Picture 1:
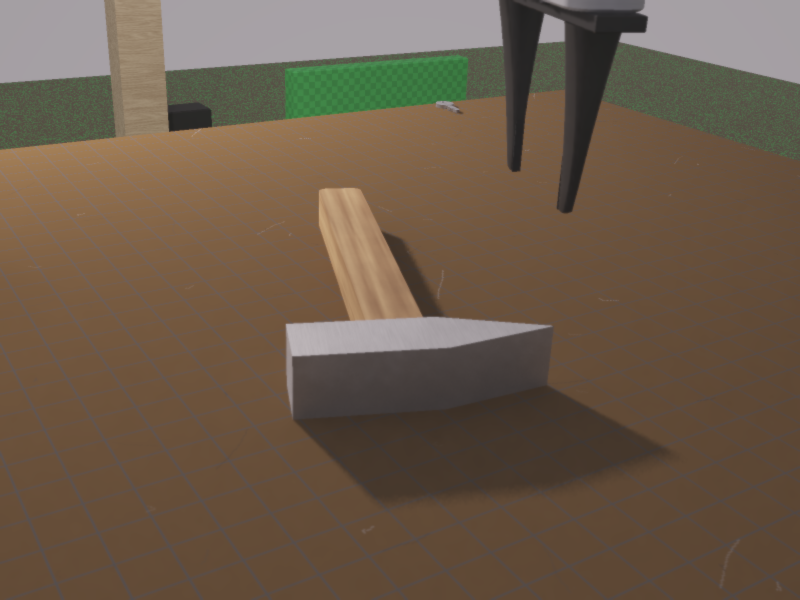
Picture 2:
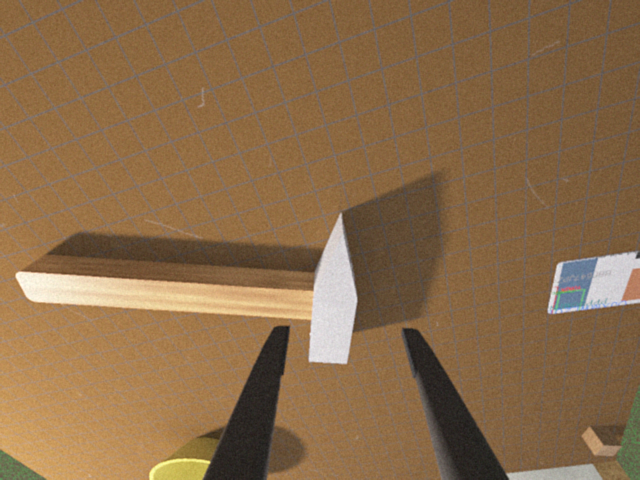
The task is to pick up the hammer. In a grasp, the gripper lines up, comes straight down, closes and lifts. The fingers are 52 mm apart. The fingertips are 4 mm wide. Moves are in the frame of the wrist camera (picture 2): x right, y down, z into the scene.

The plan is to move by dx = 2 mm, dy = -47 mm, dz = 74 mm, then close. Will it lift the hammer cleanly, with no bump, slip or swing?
No.

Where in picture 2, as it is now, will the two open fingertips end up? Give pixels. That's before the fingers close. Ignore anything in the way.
[303, 232] and [376, 233]

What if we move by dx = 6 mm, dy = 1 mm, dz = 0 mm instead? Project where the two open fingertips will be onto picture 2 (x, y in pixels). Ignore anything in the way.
[303, 329] and [415, 331]

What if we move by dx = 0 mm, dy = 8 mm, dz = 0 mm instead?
[289, 345] and [401, 347]

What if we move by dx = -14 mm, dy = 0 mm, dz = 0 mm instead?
[259, 328] and [371, 330]

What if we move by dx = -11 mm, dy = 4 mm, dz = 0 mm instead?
[265, 337] and [377, 339]
